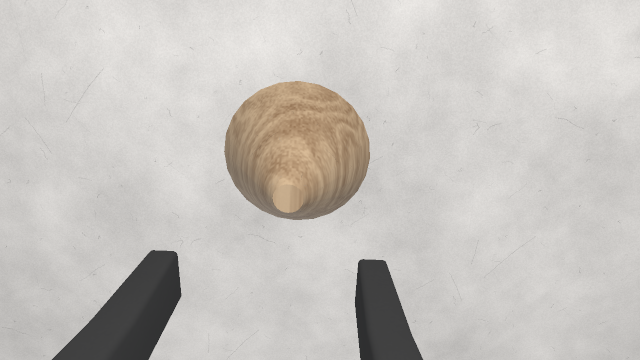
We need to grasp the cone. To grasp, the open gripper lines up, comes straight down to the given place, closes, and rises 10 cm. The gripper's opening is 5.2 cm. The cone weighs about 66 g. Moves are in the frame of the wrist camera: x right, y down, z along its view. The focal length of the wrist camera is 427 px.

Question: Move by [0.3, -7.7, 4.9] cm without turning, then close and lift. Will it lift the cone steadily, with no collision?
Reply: No.

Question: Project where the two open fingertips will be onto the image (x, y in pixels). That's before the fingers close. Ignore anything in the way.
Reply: [227, 60] and [354, 65]

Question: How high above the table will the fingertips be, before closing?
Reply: 3.8 cm

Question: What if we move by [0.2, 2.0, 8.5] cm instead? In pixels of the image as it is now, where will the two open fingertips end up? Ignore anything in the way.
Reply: [240, 277] and [345, 282]

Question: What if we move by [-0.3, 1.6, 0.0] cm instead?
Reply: [168, 330] and [345, 337]

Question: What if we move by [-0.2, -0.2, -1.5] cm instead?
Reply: [154, 281] and [355, 289]

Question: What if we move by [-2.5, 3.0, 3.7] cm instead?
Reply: [144, 332] and [281, 338]
